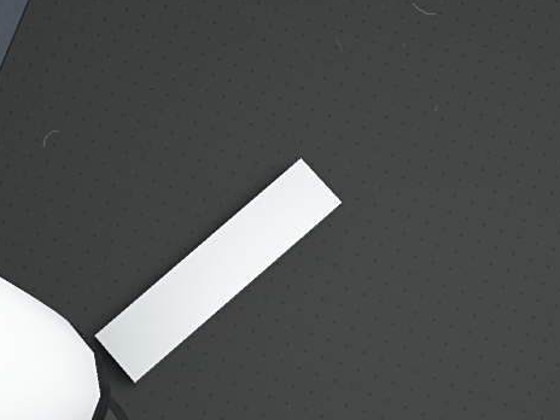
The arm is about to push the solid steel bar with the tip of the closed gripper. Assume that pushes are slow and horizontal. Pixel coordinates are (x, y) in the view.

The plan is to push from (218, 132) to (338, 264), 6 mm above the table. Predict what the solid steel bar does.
It slides, and turns clockwise by about 40° (seen from above).
